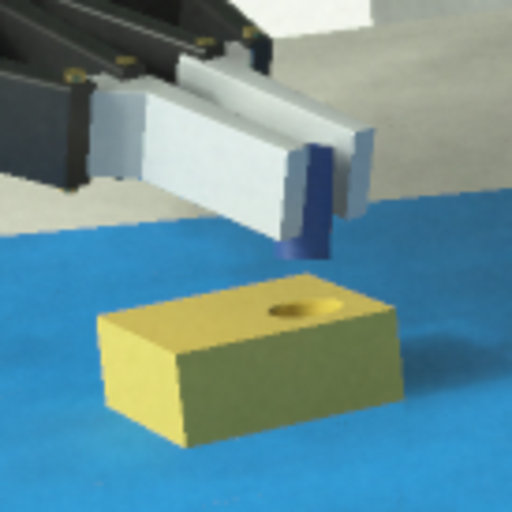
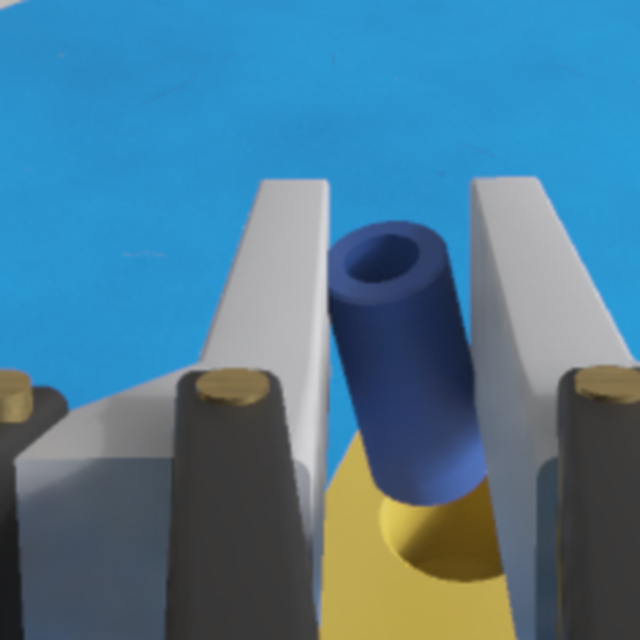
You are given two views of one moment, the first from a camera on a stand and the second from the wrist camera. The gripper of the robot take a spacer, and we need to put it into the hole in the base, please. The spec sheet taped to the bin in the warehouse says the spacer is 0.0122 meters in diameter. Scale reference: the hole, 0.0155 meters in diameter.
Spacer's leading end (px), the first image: [302, 257]
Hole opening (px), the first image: [304, 308]
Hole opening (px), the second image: [460, 519]
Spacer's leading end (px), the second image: [430, 459]
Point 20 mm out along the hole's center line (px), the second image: [463, 362]
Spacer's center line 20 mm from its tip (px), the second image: [391, 297]
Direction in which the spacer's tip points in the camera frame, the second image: [0.21, 0.89, 0.42]
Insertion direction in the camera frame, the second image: [0.02, 0.91, 0.42]
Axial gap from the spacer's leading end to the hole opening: 10.2 mm
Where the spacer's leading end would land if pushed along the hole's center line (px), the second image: [430, 537]
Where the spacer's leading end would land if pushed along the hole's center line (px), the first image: [307, 303]
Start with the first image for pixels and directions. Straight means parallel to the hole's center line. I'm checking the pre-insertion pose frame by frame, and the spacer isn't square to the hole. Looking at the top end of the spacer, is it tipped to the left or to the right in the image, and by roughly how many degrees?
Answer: To the right, about 8°
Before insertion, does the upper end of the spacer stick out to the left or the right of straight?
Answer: right
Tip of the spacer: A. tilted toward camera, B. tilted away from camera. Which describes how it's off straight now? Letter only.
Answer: A
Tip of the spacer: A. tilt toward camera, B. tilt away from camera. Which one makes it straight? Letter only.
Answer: B
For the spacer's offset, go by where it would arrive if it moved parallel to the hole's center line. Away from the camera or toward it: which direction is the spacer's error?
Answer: Away from the camera.
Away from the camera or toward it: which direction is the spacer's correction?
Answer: Toward the camera.
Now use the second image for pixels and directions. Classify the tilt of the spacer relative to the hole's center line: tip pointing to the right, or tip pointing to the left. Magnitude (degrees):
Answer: Right, 11°
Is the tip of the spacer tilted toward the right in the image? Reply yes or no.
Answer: yes
